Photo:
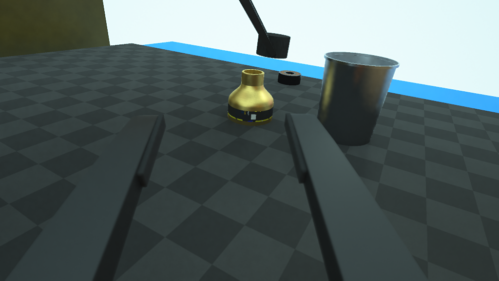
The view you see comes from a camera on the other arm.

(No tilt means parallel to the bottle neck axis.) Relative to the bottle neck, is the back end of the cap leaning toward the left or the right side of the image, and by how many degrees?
Toward the right side, 3 degrees
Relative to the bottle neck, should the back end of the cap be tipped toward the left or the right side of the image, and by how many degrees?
Toward the left side, 3 degrees
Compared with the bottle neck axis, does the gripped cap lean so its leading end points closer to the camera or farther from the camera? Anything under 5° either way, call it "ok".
ok
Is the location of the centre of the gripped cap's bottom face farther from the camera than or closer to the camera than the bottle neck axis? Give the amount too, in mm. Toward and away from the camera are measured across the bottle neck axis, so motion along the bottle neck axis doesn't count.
Can't tell exactly from this view: probably between 11.0 mm closer and 6.0 mm farther. A closer look or another angle would help.
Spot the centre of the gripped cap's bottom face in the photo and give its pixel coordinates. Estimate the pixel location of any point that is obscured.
[271, 55]
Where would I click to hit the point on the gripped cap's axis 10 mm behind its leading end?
[273, 43]
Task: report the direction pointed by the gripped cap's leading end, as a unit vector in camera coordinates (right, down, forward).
[-0.12, 0.88, 0.45]
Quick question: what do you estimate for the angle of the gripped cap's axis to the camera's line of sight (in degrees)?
81
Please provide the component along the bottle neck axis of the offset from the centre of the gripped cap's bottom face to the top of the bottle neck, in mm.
15.4
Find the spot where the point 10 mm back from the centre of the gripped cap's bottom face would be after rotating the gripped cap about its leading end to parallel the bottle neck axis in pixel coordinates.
[272, 43]
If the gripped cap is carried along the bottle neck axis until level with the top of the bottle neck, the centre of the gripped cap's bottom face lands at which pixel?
[269, 72]
